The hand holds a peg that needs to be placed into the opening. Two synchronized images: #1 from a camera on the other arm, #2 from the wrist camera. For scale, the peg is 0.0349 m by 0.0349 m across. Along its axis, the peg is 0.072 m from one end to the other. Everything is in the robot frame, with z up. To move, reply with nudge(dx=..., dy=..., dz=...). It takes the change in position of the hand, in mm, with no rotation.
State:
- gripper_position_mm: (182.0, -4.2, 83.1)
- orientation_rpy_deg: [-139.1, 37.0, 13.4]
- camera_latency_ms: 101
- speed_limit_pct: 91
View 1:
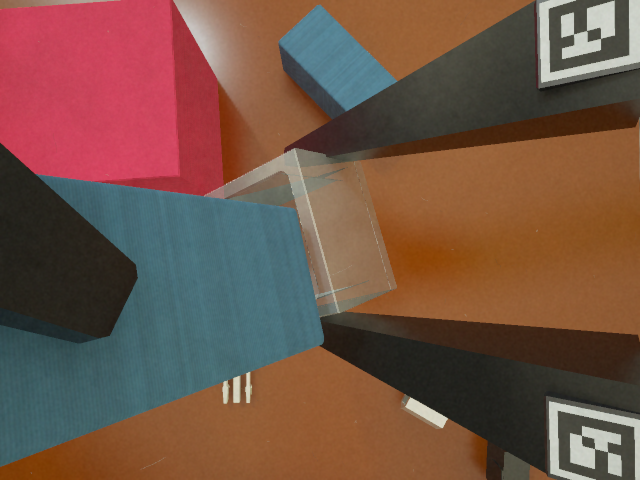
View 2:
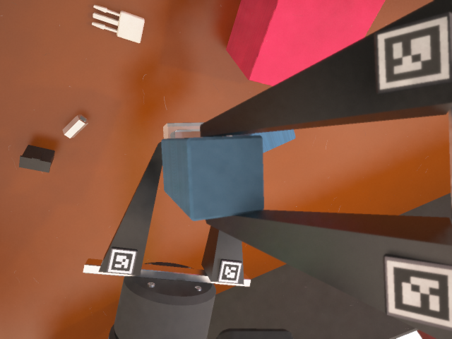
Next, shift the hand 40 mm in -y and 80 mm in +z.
nudge(dx=0.0, dy=-40.0, dz=80.0)
